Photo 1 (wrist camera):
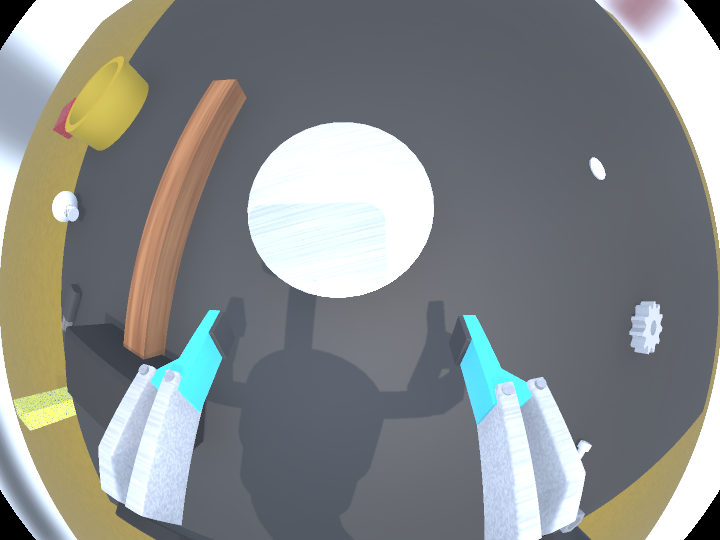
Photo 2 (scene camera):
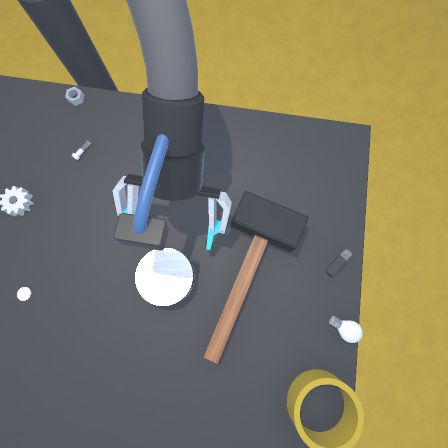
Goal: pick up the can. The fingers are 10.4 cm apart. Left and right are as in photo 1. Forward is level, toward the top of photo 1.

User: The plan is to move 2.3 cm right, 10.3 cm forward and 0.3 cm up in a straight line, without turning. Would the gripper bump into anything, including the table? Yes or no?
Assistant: Yes
